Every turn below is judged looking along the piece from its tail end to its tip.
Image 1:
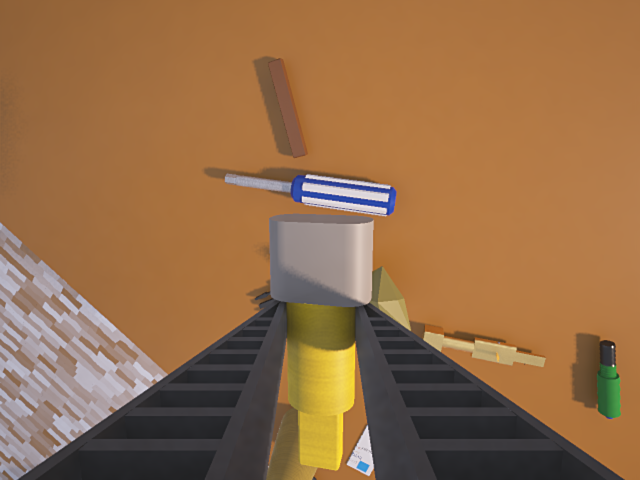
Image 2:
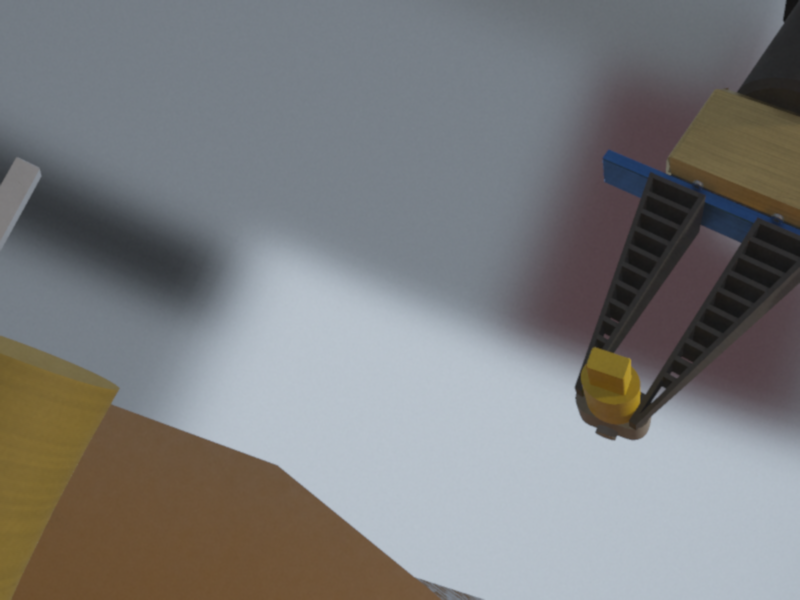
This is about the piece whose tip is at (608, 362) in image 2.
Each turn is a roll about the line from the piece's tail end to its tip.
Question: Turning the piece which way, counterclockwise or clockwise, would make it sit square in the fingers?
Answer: Counterclockwise
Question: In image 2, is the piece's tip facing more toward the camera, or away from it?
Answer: Toward
